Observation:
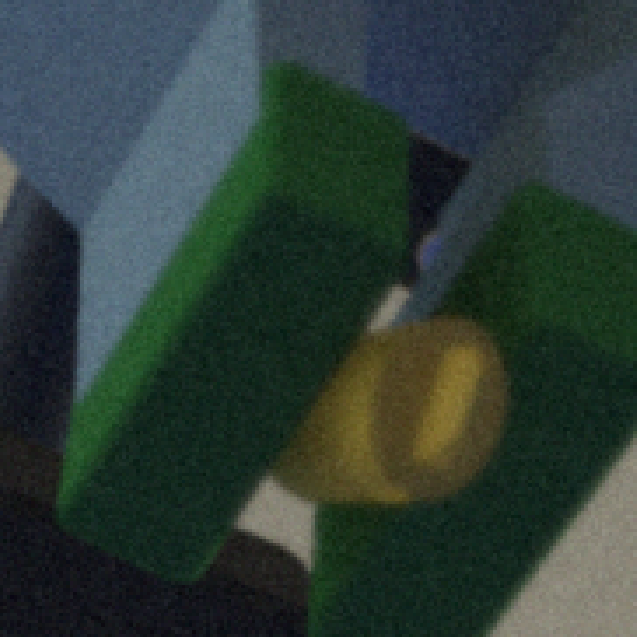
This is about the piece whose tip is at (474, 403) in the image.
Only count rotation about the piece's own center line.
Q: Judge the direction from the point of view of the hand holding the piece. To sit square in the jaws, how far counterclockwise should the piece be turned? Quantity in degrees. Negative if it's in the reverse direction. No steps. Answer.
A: 4.9

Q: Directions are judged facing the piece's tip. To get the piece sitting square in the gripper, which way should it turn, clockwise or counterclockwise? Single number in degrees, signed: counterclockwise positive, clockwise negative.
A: -4.9

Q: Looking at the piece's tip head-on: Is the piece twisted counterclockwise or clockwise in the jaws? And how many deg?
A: counterclockwise, 4.9°
